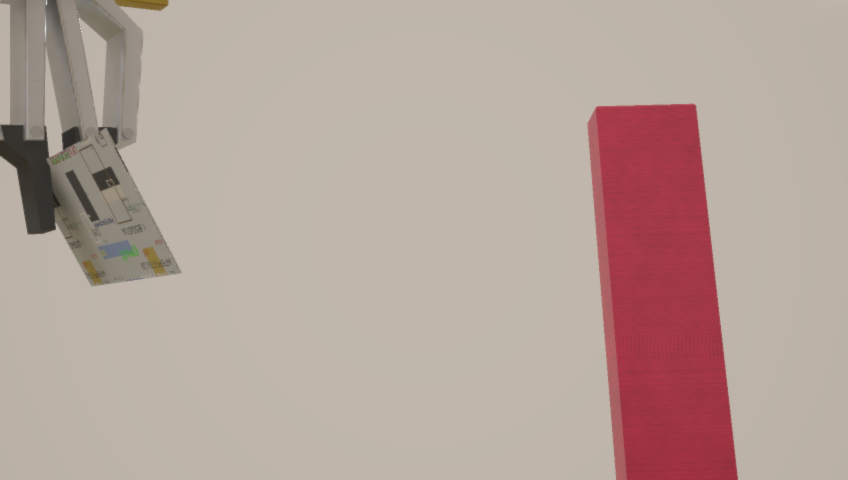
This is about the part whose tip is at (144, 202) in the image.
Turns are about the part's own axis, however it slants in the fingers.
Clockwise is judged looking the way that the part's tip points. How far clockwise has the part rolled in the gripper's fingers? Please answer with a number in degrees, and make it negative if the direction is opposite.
24
